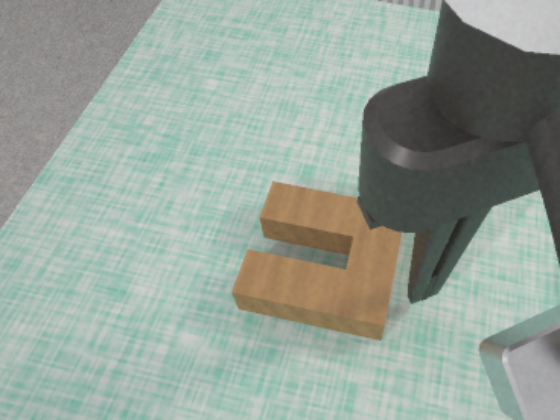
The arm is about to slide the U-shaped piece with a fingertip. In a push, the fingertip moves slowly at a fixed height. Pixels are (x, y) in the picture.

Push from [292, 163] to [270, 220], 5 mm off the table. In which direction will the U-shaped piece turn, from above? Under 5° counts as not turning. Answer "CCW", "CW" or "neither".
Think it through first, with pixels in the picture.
In the picture, it goes mostly down.
The center of mass is at [329, 258]. Projected to the push's height, it's at [329, 264].
The push's line passes left of the center of mass.
Pushing down, left of the center of mass, turns it counterclockwise.
Answer: CCW
